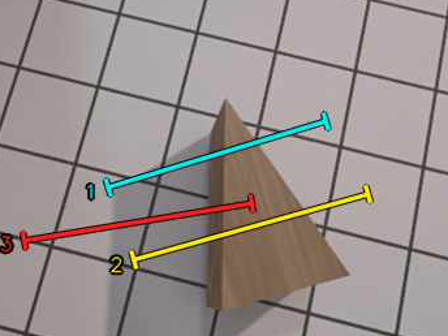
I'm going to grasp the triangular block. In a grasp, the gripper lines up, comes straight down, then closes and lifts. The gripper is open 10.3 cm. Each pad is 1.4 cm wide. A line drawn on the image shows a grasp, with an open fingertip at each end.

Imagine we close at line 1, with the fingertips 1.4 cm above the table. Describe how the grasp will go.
It's held firmly, and lifts cleanly.
